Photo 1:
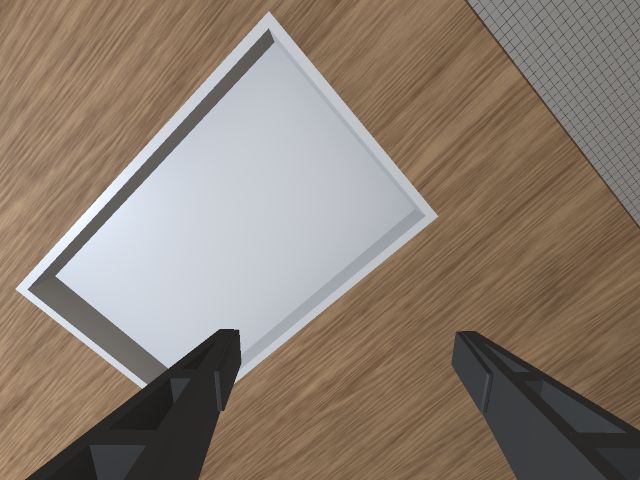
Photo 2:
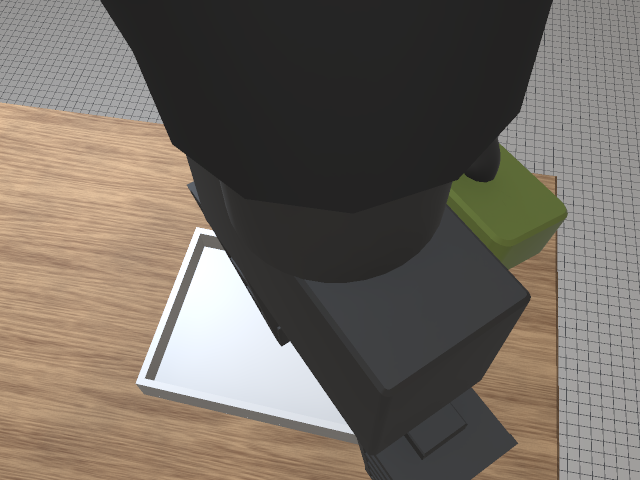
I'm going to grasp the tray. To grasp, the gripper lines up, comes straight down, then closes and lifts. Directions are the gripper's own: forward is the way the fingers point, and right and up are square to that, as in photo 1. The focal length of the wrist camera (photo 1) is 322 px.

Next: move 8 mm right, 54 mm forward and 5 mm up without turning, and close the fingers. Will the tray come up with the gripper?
Yes
